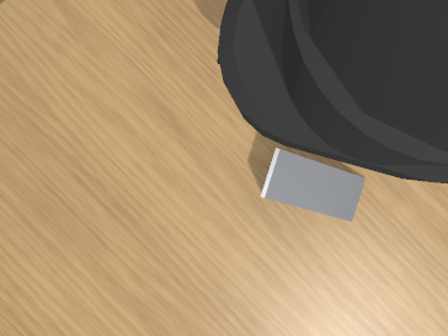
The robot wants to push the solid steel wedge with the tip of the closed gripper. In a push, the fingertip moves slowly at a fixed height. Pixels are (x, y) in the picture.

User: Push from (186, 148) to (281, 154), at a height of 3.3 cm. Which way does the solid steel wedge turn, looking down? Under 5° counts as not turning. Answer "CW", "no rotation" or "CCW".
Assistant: CW
